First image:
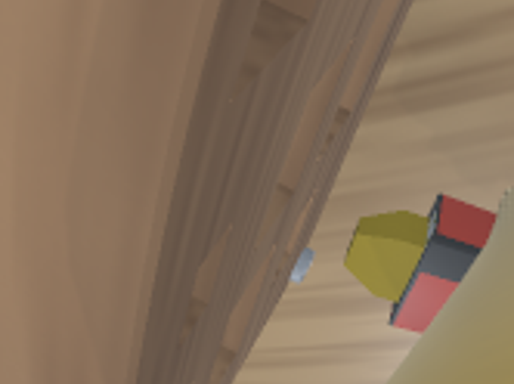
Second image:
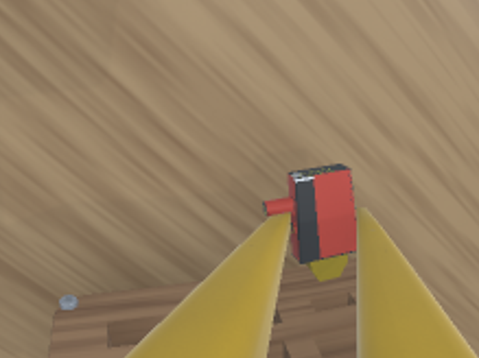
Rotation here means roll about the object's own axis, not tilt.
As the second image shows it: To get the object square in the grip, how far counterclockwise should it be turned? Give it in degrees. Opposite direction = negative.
-24
